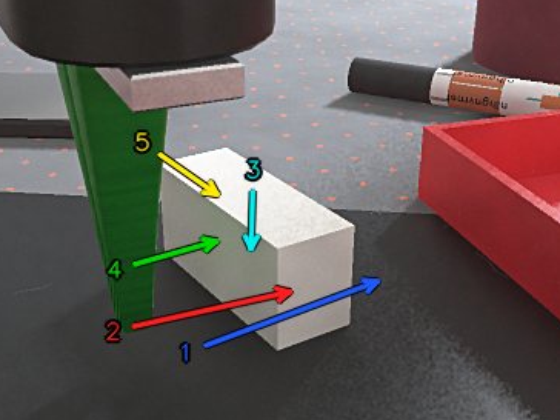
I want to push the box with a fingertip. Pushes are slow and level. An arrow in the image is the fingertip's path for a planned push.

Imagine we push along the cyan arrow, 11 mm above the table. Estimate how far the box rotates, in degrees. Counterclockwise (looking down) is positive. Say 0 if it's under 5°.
17
